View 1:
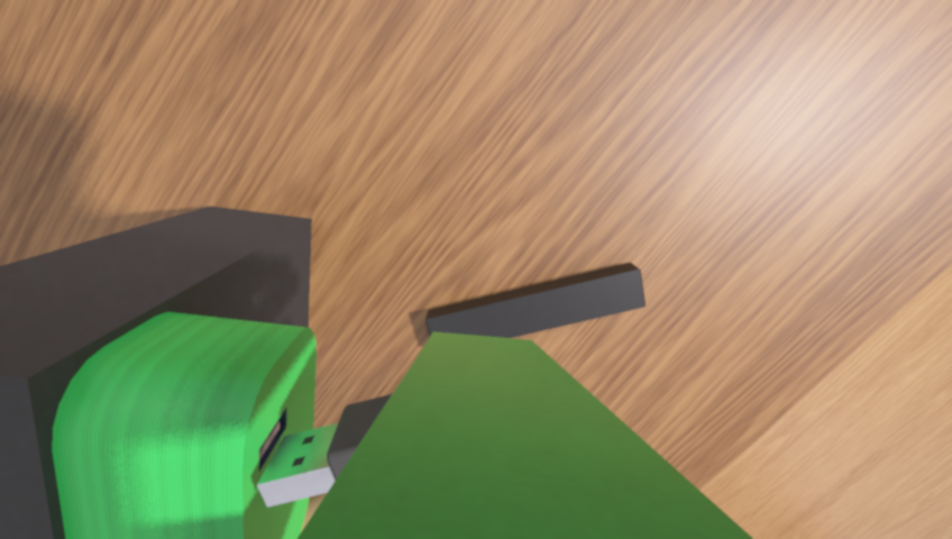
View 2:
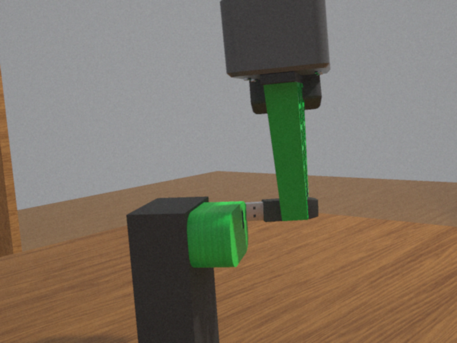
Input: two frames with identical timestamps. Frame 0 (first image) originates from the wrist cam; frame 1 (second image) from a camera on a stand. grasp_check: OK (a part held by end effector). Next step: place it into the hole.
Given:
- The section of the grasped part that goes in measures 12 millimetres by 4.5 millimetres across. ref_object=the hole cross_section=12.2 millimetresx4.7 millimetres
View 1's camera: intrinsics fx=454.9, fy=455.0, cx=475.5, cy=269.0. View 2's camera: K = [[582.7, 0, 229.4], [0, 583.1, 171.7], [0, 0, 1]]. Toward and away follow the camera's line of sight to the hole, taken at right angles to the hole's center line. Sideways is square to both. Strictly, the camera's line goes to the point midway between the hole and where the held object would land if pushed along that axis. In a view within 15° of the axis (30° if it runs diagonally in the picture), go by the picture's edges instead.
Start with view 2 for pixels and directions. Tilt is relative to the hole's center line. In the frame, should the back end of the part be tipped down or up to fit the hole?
down

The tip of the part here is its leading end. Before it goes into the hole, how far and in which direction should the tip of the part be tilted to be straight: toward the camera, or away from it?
21° away from the camera

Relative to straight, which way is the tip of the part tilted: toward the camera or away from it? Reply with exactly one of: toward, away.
toward

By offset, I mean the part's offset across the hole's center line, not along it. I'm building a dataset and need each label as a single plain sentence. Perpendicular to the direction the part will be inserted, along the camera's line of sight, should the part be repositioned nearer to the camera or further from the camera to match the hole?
It should be repositioned further from the camera.

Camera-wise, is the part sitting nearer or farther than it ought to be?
nearer

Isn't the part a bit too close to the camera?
Yes

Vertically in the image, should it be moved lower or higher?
Lower

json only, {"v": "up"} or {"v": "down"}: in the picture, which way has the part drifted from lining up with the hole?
{"v": "up"}
